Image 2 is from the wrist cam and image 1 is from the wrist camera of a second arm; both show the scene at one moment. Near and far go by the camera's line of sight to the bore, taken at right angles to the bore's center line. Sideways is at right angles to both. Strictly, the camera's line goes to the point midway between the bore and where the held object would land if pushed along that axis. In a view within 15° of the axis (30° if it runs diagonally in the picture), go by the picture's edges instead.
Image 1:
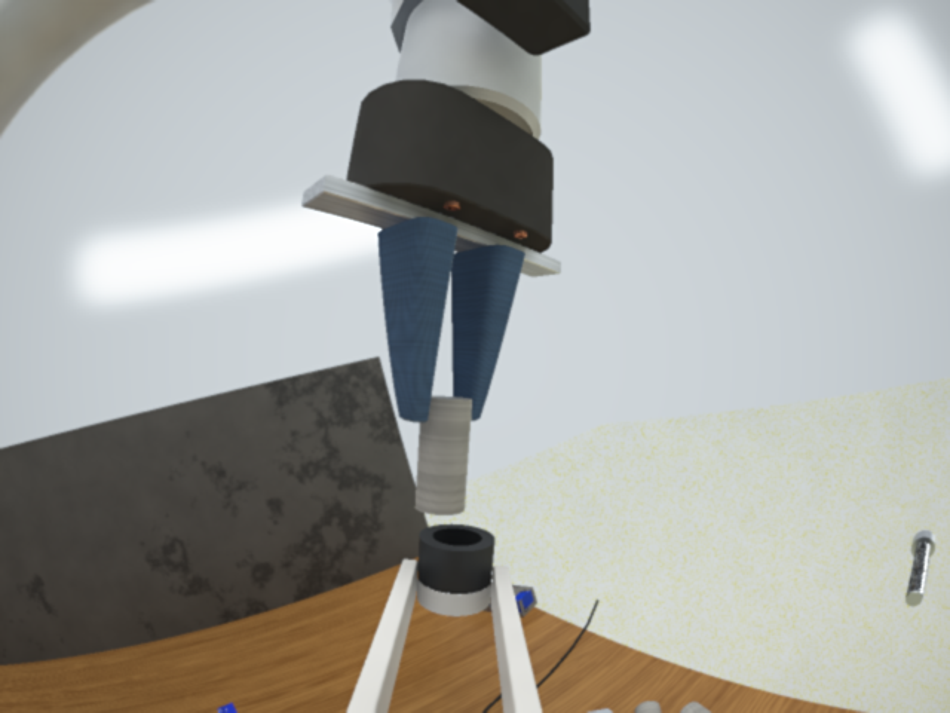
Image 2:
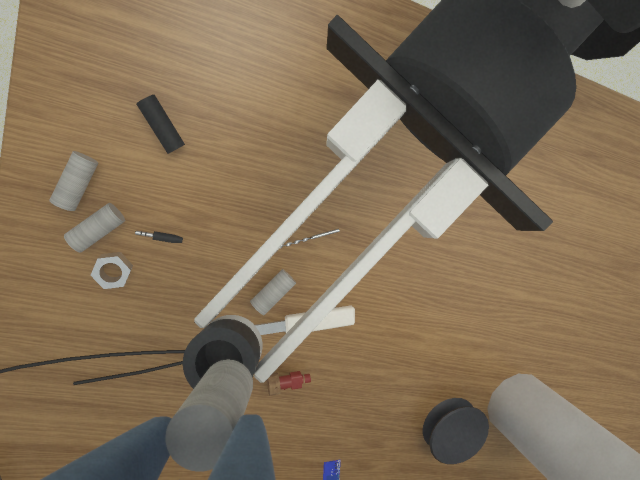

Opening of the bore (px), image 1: (457, 536)
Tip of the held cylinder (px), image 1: (440, 507)
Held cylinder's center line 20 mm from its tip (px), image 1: (443, 454)
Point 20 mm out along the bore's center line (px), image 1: (460, 486)
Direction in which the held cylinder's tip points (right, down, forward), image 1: [-0.07, 1.00, -0.04]
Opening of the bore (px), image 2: (219, 363)
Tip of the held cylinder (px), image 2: (228, 384)
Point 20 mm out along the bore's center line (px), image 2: (206, 381)
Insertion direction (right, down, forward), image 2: [-0.02, -0.03, 1.00]
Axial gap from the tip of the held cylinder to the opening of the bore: 11 mm
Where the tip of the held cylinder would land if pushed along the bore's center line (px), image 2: (233, 374)
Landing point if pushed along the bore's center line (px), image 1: (438, 536)

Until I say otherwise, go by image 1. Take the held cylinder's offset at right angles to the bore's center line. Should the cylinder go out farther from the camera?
Yes

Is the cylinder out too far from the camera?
No
